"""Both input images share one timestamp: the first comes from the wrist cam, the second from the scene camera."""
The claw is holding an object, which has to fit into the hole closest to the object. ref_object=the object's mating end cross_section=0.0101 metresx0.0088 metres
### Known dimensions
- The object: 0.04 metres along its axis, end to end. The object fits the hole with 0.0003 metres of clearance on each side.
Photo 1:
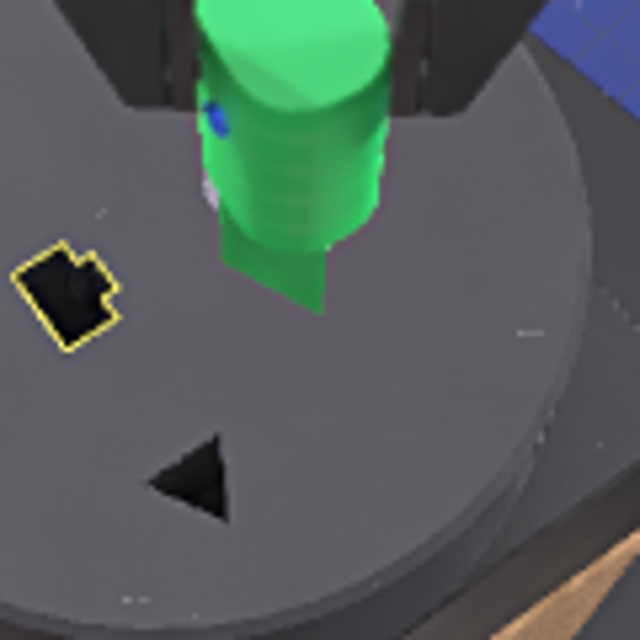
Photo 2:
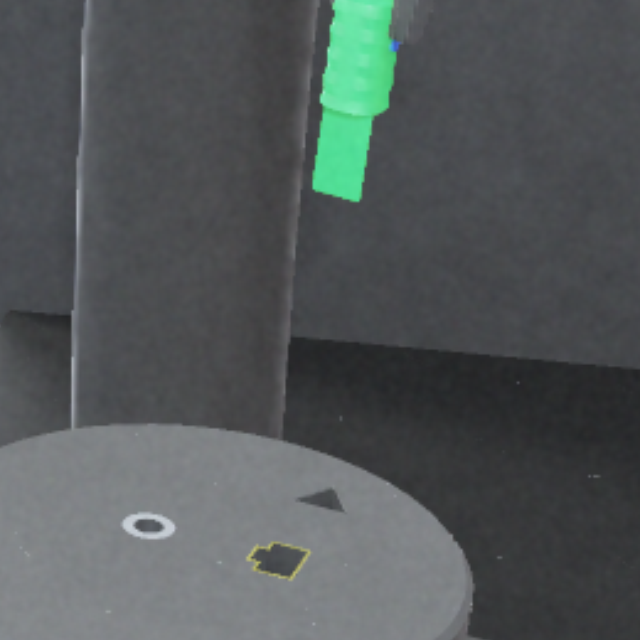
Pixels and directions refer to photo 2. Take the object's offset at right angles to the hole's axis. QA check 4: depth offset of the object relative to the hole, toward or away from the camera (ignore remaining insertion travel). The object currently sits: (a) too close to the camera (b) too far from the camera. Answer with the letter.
b
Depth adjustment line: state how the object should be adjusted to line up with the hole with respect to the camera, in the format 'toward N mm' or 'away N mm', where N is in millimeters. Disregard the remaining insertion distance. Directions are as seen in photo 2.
toward 8.2 mm
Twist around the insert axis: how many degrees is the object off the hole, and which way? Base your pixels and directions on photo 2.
6°, clockwise
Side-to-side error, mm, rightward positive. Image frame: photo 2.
-5.9 mm
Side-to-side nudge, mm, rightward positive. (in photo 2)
5.9 mm
